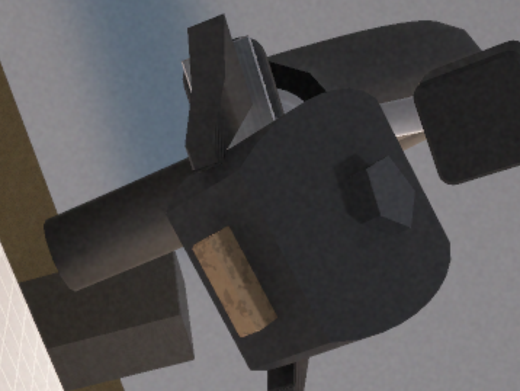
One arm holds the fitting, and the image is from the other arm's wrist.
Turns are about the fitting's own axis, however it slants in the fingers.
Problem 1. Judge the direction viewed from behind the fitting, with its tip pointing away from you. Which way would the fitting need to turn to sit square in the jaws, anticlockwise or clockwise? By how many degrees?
Anticlockwise, 13 degrees

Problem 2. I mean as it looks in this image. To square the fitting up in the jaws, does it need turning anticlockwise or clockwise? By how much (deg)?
Clockwise, 13 degrees

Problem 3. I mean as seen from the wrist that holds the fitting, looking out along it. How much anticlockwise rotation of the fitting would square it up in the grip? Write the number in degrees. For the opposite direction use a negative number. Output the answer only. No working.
13
